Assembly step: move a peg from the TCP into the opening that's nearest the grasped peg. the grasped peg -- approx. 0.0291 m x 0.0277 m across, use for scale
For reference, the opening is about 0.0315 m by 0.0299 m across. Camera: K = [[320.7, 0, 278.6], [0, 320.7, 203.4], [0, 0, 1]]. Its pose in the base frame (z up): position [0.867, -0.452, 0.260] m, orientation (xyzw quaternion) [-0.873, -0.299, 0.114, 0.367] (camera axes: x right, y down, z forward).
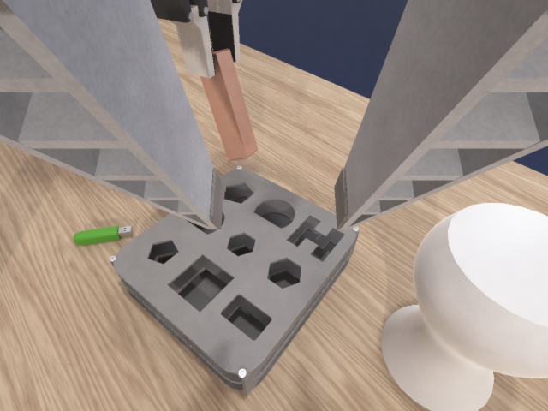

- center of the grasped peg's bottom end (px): (242, 154)
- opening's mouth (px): (237, 192)
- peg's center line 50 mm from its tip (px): (224, 98)
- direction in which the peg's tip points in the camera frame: [0.23, 0.85, 0.47]
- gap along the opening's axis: 49.2 mm
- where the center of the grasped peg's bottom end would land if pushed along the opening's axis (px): (244, 194)

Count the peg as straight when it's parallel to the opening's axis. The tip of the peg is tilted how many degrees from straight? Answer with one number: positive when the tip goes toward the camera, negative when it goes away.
+18.0°

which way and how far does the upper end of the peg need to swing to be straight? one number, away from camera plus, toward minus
-18.0°

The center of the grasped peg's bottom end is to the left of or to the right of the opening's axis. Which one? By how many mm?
right, 6.9 mm

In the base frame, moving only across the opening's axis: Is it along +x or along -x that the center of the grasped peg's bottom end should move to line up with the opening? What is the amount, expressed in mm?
-x, 7.5 mm

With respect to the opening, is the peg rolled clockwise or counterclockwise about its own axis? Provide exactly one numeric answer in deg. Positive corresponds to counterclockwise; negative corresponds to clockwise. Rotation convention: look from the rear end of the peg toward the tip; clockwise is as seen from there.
10.6

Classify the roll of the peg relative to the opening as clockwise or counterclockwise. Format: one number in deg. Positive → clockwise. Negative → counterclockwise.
-10.6

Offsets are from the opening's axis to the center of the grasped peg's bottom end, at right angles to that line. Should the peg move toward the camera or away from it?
away

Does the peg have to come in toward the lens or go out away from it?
out

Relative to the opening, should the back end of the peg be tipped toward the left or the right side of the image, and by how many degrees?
Toward the right side, 12.3 degrees

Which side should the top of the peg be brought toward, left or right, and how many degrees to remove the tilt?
Right, 12.3°

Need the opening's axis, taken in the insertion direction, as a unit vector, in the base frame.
[0.00, 0.00, -1.00]

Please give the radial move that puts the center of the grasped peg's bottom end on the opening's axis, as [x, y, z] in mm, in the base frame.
[-7.5, -2.2, 0.0]
